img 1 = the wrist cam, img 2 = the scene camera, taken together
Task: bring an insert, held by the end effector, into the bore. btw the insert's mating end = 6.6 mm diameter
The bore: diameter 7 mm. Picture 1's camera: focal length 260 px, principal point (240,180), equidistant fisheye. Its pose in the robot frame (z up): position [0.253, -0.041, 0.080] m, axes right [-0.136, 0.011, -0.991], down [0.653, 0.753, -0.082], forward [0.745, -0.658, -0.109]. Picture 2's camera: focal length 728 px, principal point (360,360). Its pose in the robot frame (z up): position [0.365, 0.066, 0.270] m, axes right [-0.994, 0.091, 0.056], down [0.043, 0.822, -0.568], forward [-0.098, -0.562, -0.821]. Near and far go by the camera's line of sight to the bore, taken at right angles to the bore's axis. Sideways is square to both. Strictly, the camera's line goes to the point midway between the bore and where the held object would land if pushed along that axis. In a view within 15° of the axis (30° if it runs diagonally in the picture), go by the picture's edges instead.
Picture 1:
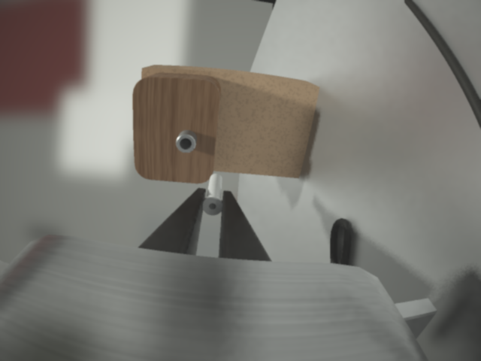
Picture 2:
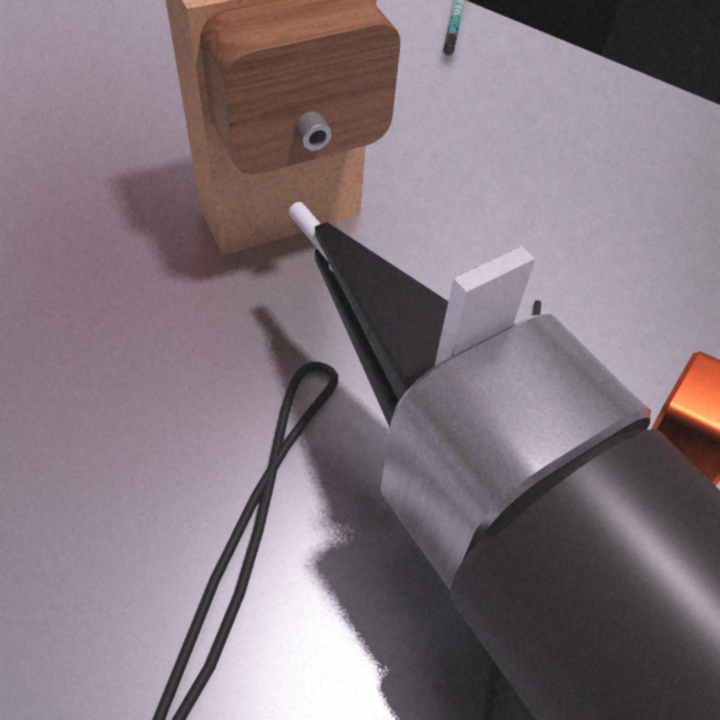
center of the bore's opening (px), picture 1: (185,143)
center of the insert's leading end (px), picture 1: (216,179)
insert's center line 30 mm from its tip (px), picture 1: (212,203)
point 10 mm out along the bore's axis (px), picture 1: (183,150)
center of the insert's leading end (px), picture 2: (296,209)
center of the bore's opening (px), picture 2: (317,138)
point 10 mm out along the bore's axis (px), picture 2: (328,155)
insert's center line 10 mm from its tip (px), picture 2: (310,225)
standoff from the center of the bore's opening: 13 mm
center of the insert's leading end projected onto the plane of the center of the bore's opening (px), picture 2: (283,187)
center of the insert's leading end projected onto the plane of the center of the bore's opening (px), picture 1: (216,168)

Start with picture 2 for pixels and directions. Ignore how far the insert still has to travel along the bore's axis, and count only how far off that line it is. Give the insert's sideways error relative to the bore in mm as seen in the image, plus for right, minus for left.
-20 mm

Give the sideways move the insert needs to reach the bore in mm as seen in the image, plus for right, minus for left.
+20 mm

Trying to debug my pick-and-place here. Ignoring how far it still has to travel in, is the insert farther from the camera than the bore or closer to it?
Farther

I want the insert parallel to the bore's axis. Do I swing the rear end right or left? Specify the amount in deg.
left, 8 degrees

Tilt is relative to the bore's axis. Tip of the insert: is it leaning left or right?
Left.
